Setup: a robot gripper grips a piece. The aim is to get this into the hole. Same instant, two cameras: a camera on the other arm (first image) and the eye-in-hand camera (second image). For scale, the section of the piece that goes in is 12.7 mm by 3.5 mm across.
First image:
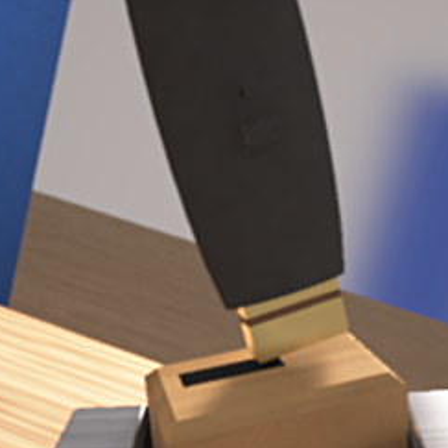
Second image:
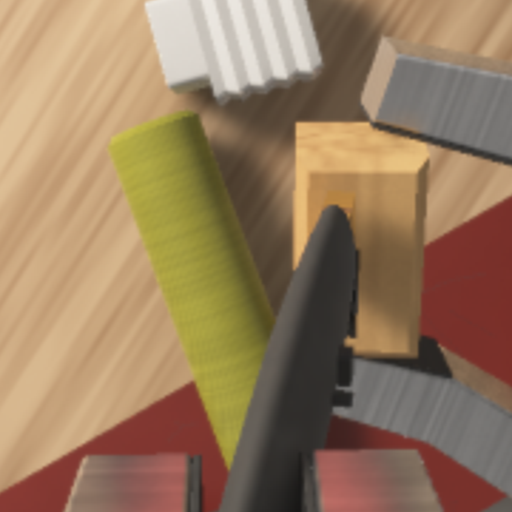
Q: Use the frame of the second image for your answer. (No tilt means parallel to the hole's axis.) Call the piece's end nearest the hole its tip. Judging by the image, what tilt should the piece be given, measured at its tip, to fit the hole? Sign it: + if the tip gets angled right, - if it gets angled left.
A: -10.2°

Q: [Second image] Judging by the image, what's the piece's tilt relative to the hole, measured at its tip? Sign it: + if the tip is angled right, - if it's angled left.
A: 10.2°

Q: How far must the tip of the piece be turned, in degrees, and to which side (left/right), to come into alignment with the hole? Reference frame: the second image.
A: 10.2 degrees, left

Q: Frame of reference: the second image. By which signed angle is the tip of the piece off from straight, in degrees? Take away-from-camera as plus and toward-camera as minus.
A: -6.8°

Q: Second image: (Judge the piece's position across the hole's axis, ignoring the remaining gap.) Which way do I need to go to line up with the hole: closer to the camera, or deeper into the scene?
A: Deeper into the scene.
